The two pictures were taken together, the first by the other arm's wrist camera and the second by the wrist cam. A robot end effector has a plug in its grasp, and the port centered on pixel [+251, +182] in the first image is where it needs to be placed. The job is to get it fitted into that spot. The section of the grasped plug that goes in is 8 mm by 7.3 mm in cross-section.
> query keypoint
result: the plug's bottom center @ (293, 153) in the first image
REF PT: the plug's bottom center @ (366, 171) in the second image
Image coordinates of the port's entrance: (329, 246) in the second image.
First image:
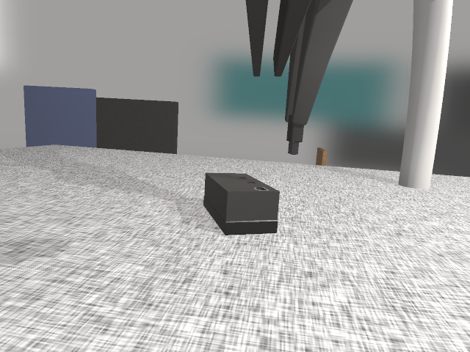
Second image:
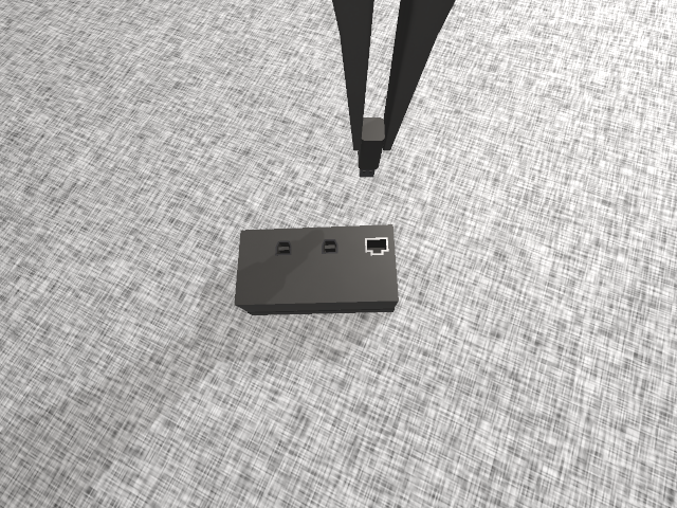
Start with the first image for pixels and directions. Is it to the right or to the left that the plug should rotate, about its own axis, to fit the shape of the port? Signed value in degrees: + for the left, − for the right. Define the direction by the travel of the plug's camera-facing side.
-1
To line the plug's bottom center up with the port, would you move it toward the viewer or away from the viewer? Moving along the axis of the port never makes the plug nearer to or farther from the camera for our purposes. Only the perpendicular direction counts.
Away
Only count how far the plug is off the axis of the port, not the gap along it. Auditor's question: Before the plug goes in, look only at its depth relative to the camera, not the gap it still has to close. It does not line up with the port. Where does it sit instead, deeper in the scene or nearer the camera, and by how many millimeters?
Nearer the camera, 9.0 mm
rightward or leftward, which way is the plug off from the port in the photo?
rightward
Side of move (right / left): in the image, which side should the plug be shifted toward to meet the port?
Left
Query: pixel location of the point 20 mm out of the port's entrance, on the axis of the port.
(252, 163)
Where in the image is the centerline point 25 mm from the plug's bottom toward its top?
(295, 127)
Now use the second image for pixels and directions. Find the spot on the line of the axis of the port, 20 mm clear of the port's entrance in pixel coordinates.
(326, 234)
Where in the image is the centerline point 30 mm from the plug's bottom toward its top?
(371, 138)
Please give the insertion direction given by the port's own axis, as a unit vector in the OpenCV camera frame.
[0.06, 0.32, 0.94]
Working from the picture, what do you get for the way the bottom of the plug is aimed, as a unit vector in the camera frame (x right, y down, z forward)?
[0.00, 0.30, 0.95]
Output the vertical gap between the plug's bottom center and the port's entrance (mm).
32.9 mm
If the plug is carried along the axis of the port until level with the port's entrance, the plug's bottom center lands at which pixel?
(365, 199)
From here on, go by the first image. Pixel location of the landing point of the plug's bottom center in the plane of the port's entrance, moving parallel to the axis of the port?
(290, 187)
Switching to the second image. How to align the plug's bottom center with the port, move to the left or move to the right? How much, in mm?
Left, 25.0 mm
